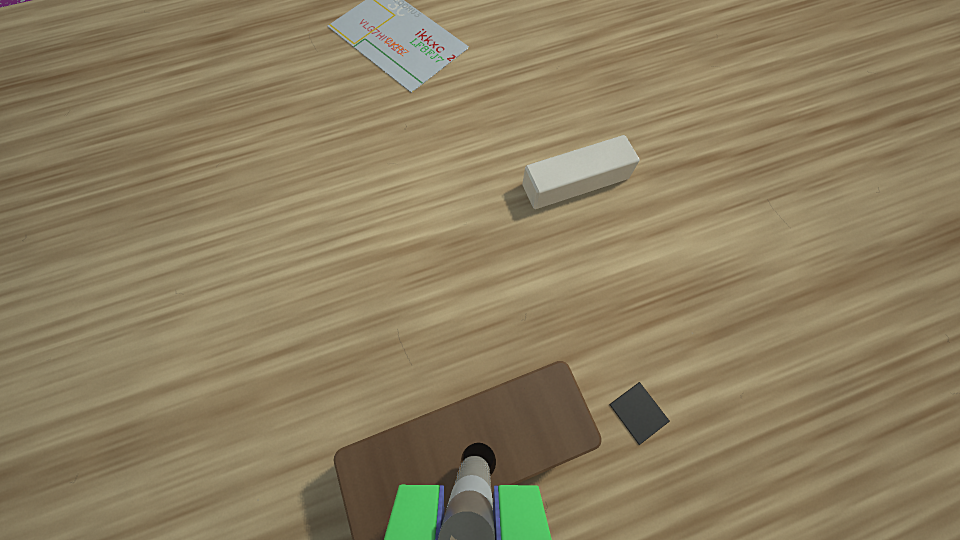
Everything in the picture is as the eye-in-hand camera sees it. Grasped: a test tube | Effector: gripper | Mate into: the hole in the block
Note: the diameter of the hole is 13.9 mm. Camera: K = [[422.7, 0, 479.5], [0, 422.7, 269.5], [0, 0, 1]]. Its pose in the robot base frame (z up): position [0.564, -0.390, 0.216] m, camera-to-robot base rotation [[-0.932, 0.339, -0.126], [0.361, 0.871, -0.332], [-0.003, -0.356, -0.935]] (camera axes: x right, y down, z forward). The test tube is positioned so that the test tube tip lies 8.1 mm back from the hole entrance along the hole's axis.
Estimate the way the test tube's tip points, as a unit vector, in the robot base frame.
[-0.04, -0.09, -1.00]
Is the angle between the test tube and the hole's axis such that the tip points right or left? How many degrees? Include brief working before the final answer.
Tip at (474, 472)
50 mm back along its center line: (470, 510)
If it were straight, that would be at (471, 490)
The difference has a component of 1.2 px left
At about 3.87 px/mm, that's 1.2 / 3.87 = 0.3 mm
Its tail end leans asin(0.3 / 50) = 0° that way
Answer: 0 degrees
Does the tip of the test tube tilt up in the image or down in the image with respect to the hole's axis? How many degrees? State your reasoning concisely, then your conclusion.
Tip at (474, 472)
50 mm back along its center line: (470, 510)
If it were straight, that would be at (471, 490)
The difference has a component of 20.4 px down in the image
At about 4.36 px/mm, that's 20.4 / 4.36 = 4.7 mm
Its tail end leans asin(4.7 / 50) = 5° that way, so its tip points up in the image
Answer: 5 degrees up
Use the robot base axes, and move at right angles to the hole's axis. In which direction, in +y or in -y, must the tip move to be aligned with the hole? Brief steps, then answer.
Move right ≈ 1.4 mm, along [-0.93, 0.36, 0.00]
Move down in the image ≈ -3.2 mm, along [0.36, 0.93, 0.00]
y: 1.4 × 0.36 + -3.2 × 0.93 = -2.5 mm
Answer: -y
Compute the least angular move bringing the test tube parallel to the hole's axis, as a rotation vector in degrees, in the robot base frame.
[5, -2, 0]
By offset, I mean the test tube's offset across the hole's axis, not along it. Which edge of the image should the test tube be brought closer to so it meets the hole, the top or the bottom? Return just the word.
top
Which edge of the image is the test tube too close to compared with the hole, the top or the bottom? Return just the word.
bottom
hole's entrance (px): (478, 461)
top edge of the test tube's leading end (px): (474, 457)
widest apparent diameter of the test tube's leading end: 31 px
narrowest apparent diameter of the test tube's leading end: 28 px
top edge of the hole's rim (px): (478, 442)
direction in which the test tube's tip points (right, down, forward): [0.01, 0.27, 0.96]
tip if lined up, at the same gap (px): (478, 463)
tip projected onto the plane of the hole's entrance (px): (474, 470)
